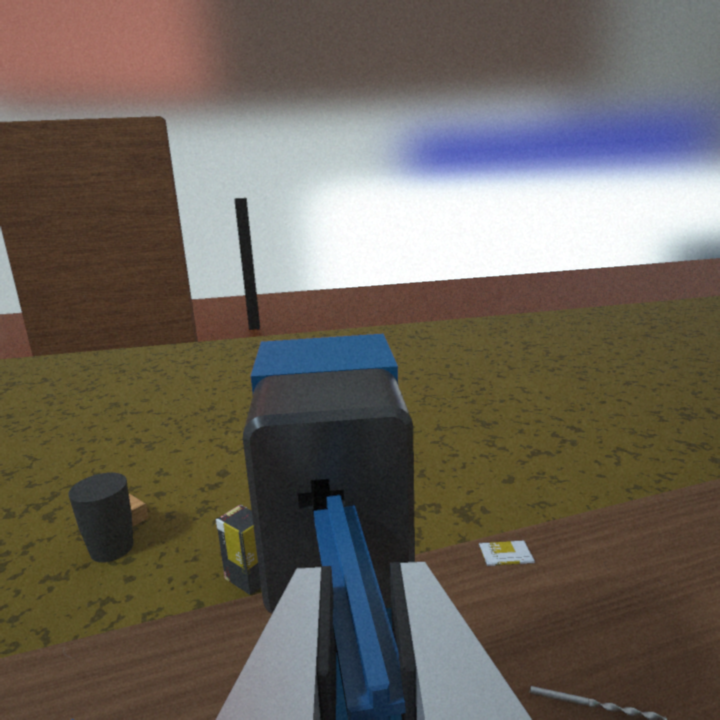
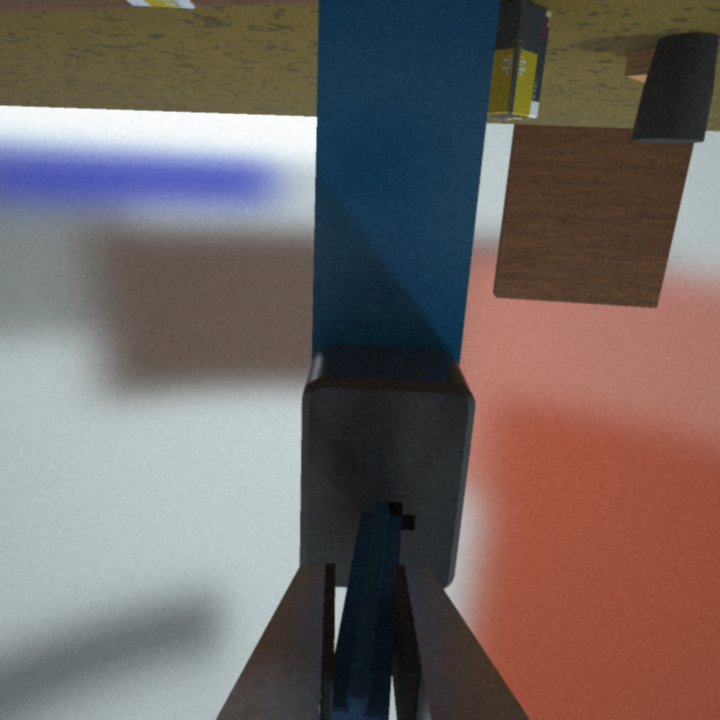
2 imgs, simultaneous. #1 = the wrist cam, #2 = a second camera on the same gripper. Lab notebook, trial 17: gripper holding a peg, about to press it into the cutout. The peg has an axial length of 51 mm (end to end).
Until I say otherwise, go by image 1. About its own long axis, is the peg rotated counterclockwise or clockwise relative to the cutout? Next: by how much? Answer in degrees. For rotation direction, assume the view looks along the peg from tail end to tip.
0°
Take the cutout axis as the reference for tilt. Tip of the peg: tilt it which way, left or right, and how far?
6° to the right
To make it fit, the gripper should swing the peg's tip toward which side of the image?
Right
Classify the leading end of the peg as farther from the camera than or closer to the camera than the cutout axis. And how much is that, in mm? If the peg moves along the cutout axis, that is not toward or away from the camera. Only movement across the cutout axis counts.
2 mm farther
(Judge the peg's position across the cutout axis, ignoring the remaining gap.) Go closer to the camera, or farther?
Closer.
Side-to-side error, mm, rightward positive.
3 mm
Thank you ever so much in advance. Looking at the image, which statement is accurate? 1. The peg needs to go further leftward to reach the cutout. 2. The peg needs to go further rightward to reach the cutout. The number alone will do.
1
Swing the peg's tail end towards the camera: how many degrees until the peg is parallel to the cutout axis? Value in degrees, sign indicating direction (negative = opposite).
0
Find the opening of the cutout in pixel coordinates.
(321,499)
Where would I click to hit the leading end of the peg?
(334,512)
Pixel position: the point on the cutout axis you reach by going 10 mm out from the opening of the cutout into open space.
(322,525)
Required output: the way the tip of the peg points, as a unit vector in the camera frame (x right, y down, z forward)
[-0.17, -0.31, 0.94]
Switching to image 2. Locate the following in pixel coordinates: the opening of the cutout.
(392,521)
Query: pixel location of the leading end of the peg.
(381,518)
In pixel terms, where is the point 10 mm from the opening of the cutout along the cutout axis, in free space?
(394,548)
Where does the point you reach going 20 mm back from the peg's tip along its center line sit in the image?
(373,577)
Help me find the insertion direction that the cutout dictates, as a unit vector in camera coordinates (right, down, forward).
[0.03, -0.32, 0.95]
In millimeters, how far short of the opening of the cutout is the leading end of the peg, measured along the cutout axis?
2 mm
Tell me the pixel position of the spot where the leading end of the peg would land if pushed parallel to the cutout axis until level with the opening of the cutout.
(381,512)
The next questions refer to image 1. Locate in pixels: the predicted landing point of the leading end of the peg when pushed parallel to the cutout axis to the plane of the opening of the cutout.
(334,507)
